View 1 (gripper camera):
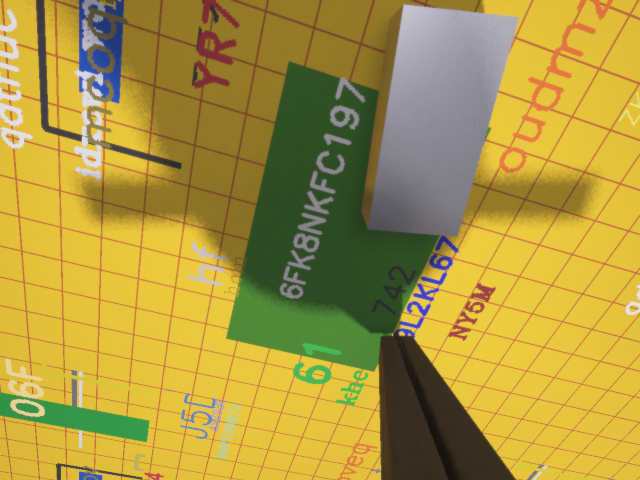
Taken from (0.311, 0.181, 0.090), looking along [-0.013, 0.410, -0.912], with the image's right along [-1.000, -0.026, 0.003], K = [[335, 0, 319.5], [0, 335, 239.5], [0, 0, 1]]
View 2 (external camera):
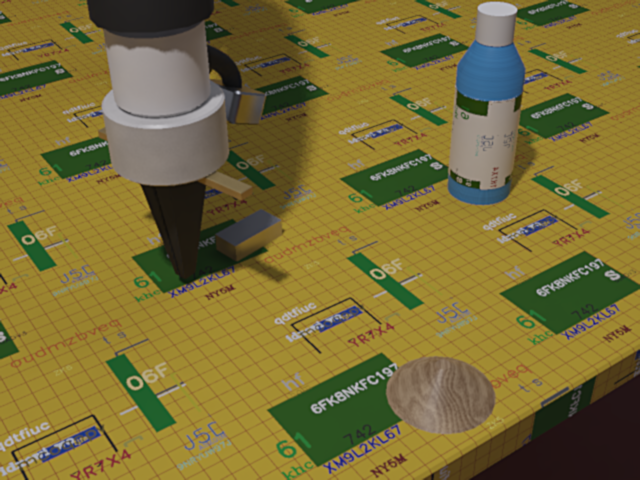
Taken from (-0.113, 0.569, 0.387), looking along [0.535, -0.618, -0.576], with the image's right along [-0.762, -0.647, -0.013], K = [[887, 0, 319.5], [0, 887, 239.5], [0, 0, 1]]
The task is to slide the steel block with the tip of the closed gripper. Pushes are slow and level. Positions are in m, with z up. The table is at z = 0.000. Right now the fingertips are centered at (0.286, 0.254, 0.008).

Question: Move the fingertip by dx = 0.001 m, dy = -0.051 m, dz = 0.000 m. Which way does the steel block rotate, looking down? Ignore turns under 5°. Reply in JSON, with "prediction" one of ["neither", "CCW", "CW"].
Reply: {"prediction": "neither"}
